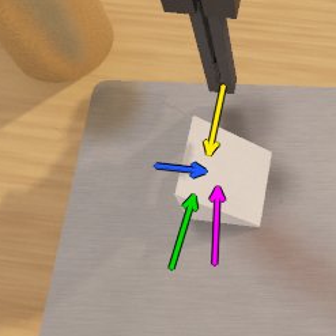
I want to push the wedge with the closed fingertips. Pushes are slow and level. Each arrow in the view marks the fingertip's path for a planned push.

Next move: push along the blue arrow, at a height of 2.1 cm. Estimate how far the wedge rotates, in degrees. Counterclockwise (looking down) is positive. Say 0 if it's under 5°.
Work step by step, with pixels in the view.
The push goes from (156, 165) to (204, 171).
In the view, it goes mostly right.
The center of mass is at (217, 175). Projected to the push's height, it's at (216, 171).
The push's line passes through the center of mass.
Pushing right, through the center of mass, slides it with almost no turn.
Answer: 0
